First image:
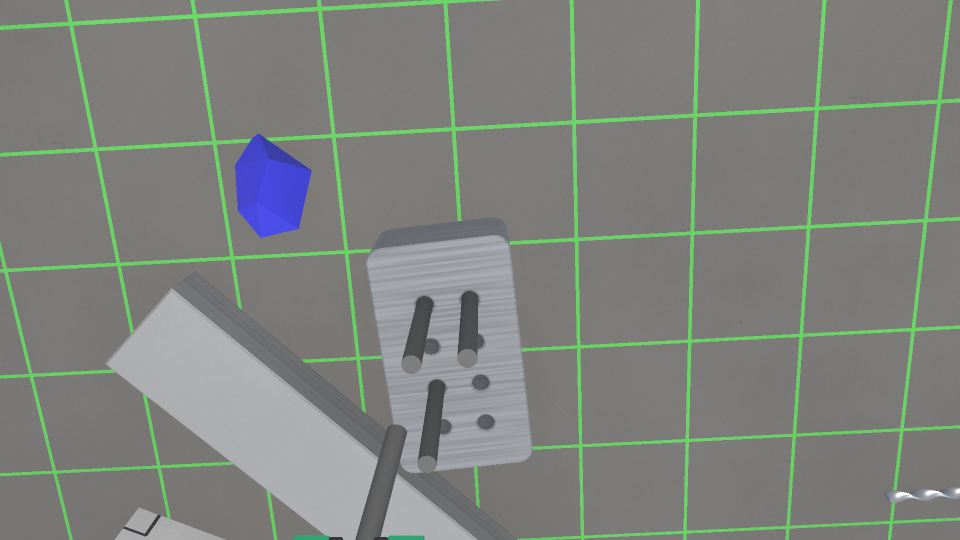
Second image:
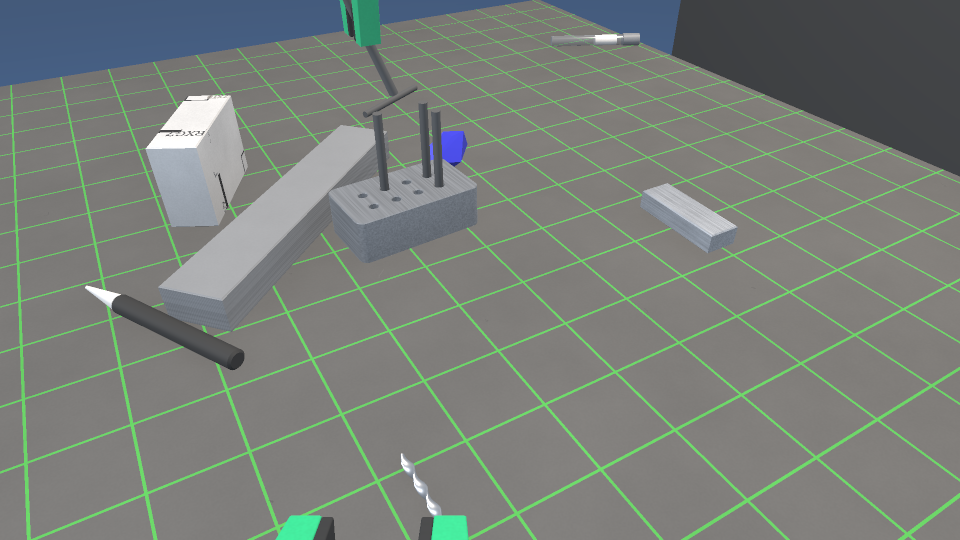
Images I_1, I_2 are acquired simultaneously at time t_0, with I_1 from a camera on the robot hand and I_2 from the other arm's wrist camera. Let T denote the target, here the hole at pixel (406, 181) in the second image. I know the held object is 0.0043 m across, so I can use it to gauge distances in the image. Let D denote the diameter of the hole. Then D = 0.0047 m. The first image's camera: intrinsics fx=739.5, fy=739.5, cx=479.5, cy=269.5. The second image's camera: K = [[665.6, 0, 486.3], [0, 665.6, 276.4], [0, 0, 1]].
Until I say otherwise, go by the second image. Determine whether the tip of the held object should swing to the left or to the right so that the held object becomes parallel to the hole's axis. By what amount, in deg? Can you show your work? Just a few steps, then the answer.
Tip at [394, 94]
30 mm back along its center line: [364, 33]
If it were straight, that would be at [388, 28]
The difference has a component of 24.3 px to the left
At about 2.3 px/mm, that's 24.3 / 2.3 = 10.6 mm
Its rear end leans asin(10.6 / 30) = 21° that way, so its tip points to the right
So: Left, 21°
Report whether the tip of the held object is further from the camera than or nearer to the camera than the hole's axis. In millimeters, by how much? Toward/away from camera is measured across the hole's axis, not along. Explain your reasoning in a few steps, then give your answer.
The second image: tip at [394, 94], hole at [406, 181]
The first image: tip at [396, 431], hole at [430, 347]
Let g be the gap along the axis, d the offset away from the second image's camera, and s the offset to the right in the second image
s ≈ -2.4 mm
In the second image it looks 40.6 mm out along the axis: 0.88 g + 0.48 d = 40.6
In the first image it looks -4.1 mm across the axis (right is positive): -0.99 d + 0.16 s = -4.1
Solving: g = 44.1 mm, d = 3.8 mm
So: Further, 3.8 mm
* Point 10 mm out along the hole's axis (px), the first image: [428, 362]
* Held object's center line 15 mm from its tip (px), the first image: [381, 489]
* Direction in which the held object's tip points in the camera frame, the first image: [0.11, -0.58, 0.81]
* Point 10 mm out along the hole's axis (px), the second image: [404, 163]
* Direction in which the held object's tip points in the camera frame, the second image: [0.35, 0.72, 0.60]
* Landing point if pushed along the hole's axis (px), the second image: [401, 178]
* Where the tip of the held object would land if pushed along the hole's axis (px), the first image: [414, 350]
